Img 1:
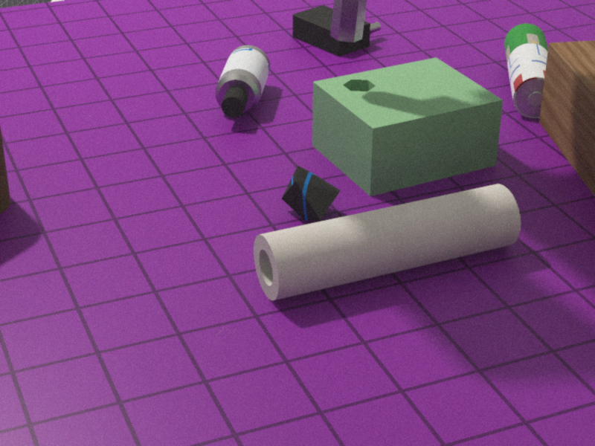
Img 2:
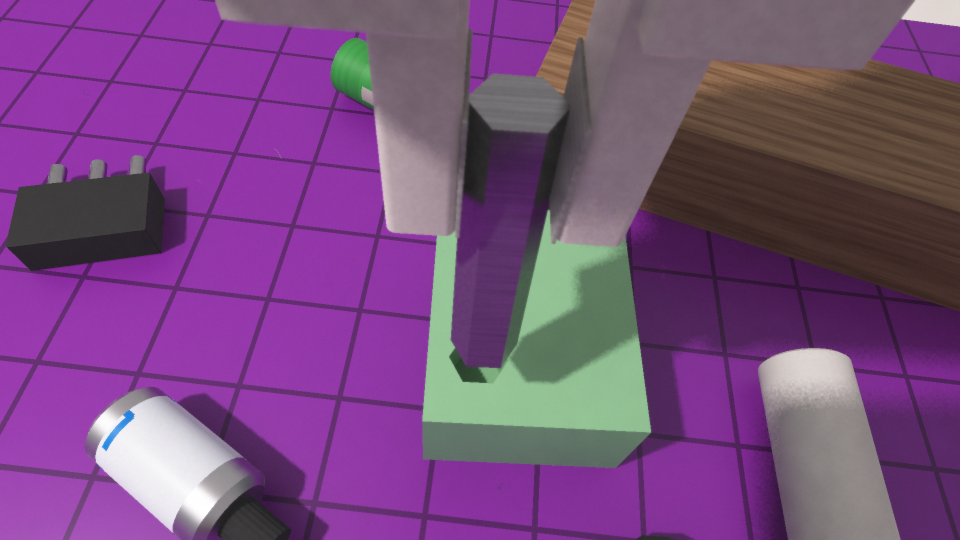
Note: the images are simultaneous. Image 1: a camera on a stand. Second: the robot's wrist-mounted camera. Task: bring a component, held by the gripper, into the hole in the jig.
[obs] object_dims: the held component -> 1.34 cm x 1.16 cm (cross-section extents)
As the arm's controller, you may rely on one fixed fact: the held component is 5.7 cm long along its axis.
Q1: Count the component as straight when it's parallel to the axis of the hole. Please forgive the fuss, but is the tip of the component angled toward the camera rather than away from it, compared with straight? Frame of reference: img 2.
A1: Yes

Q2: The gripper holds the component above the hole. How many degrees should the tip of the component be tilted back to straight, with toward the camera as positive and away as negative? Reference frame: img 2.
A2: -6°

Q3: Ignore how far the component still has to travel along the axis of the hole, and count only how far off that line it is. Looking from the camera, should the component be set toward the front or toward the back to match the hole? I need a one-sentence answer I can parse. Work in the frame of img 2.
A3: It should be set toward the back.

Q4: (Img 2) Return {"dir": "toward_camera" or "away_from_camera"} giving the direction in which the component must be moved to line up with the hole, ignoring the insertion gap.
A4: {"dir": "away_from_camera"}

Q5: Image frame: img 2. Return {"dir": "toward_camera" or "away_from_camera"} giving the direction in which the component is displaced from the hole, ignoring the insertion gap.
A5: {"dir": "toward_camera"}
